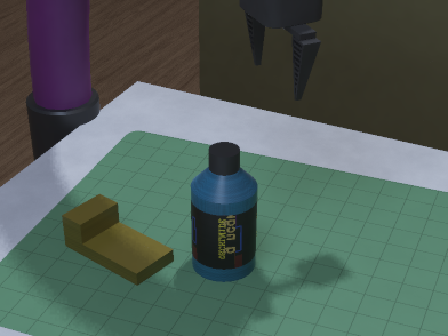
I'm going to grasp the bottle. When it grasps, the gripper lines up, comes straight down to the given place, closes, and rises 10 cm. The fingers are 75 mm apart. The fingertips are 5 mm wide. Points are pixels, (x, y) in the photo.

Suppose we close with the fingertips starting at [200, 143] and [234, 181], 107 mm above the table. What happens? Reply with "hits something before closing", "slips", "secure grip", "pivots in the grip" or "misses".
secure grip
